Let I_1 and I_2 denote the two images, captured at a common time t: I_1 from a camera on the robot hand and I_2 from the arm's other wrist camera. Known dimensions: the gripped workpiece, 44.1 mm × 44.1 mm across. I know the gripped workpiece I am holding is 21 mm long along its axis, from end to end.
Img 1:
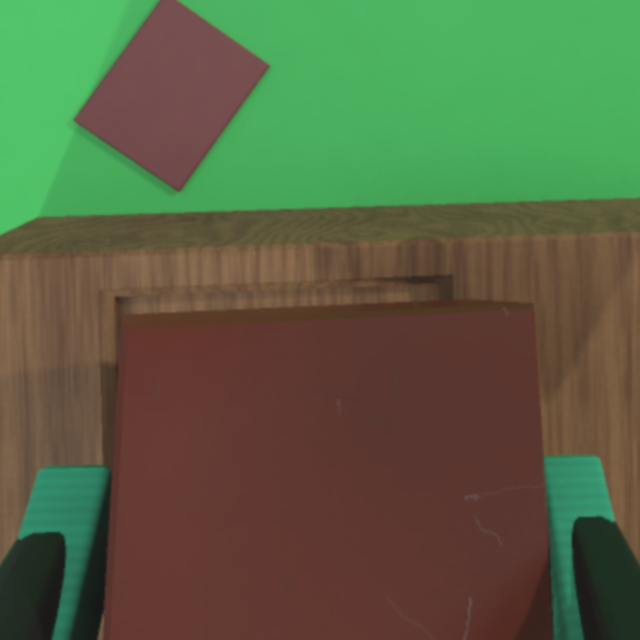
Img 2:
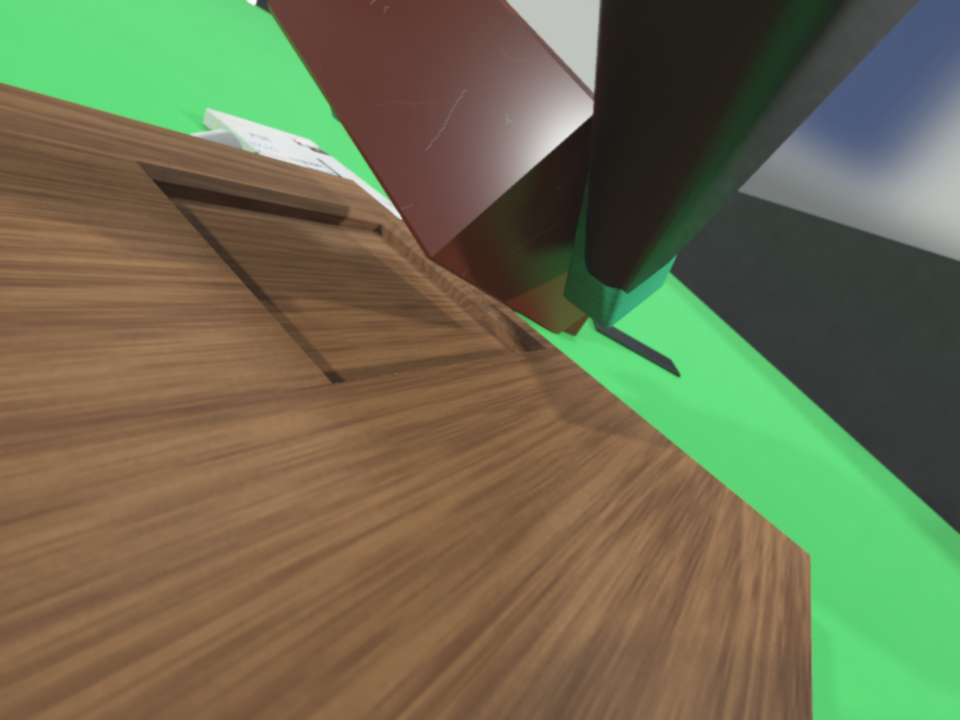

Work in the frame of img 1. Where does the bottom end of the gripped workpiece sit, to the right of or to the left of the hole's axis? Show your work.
Leading end at [306, 493], hole at [282, 454]
Gap along the axis ≈ 14.8 mm
Pushed straight in, it lands at [310, 435]
Its miss has a component of 25.4 px to the right
Scale that way ≈ 7.11 px/mm
Offset = 25.4 / 7.11 = 3.6 mm
Answer: Right
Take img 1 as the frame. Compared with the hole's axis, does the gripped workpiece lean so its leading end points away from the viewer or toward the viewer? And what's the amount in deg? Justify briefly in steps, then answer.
Leading end at [306, 493]
20 mm back along its center line: [349, 547]
If it were straight, that would be at [296, 611]
The difference has a component of 57.5 px toward the viewer
At about 10.28 px/mm, that's 57.5 / 10.28 = 5.6 mm
Its rear end leans asin(5.6 / 20) = 16° that way, so its leading end points away from the viewer
Answer: Away, 16°
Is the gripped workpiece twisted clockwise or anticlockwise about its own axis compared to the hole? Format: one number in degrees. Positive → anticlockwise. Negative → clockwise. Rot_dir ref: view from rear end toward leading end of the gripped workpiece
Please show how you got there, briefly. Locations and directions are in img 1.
Across its leading end, its midline runs from [117, 518] to [466, 472]
Matched to the hole, that would run from [117, 527] to [466, 464]
So it's rolled about 3° clockwise
Answer: -3
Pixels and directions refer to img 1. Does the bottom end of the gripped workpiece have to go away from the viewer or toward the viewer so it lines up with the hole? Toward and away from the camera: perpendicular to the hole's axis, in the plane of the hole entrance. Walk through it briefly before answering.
Img 1: leading end at [306, 493], hole at [282, 454]
Img 2: leading end at [434, 199], hole at [368, 267]
Let g be the gap along the axis, d the offset away from img 1's camera, and s the offset to the right in img 1
s ≈ 3.6 mm
In img 1 it looks 4.0 mm out along the axis: 0.46 g + 0.89 d - 0.03 s = 4.0
In img 2 it looks 13.5 mm out along the axis: 0.94 g - 0.23 d - 0.27 s = 13.5
Solving: g = 14.7 mm, d = -3.0 mm
Answer: Away
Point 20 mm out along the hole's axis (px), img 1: [269, 543]
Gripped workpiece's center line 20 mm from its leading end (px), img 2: [538, 101]
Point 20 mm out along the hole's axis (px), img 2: [421, 149]
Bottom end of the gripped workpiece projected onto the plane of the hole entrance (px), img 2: [394, 281]
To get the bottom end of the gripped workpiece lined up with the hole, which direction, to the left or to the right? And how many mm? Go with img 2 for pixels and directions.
Left, 4.6 mm
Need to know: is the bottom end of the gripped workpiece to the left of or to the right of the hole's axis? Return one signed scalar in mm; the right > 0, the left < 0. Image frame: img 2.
4.6
